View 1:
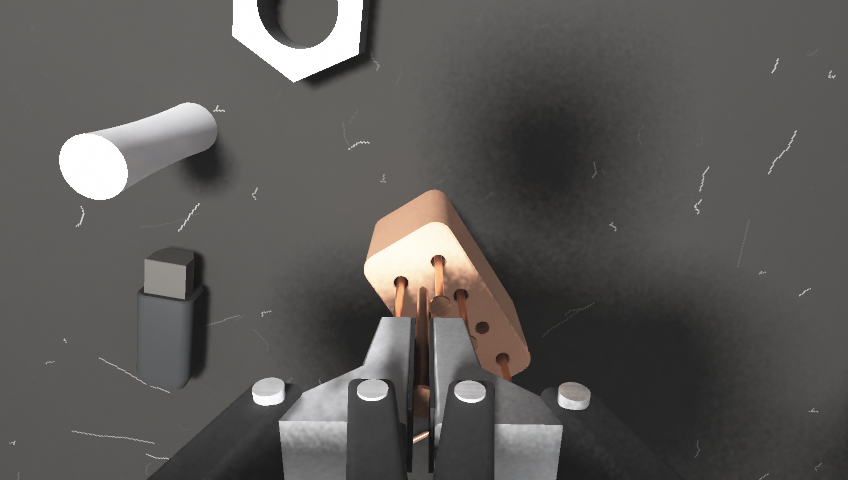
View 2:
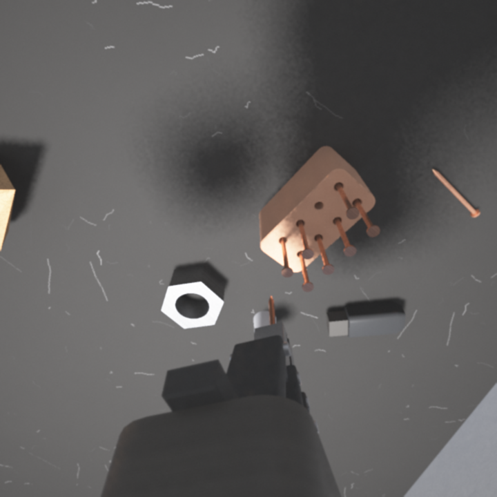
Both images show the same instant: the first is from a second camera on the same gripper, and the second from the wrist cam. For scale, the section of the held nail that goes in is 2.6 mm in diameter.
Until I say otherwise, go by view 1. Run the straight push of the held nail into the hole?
Not yet. Shift the held nail 15.2 mm right and 36.0 mm away from the camera. Then slide it straight in.
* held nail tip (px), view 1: (423, 285)
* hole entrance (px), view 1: (482, 328)
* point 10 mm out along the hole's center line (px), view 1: (485, 344)
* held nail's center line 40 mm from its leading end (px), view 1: (421, 381)
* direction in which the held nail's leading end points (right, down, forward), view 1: [0.01, -0.34, 0.94]
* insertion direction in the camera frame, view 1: [0.01, -0.35, 0.94]
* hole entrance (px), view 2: (319, 205)
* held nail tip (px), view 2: (270, 296)
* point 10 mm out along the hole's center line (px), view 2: (322, 214)
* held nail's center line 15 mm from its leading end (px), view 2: (272, 317)
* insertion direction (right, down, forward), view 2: [0.01, -0.53, 0.85]
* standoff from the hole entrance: 39.0 mm
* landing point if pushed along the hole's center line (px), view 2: (267, 252)
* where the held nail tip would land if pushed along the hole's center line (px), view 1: (423, 231)
